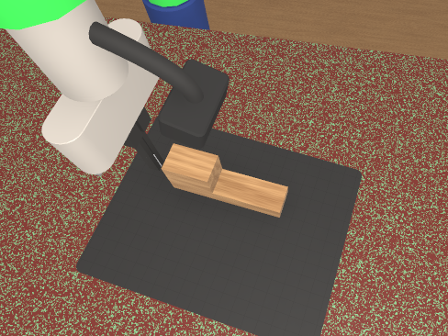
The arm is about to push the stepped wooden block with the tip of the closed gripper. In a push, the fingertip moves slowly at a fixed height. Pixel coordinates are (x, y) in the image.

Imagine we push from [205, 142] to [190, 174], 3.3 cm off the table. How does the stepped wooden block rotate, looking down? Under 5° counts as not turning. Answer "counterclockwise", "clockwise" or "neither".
counterclockwise
